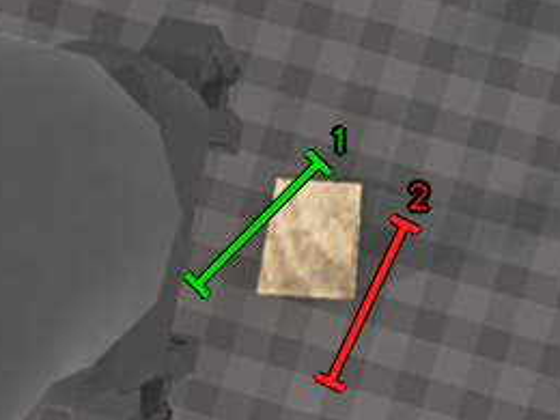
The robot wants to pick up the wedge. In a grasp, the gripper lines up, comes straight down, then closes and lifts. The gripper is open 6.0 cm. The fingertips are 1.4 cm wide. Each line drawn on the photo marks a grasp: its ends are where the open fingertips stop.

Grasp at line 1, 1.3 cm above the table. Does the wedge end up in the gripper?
No
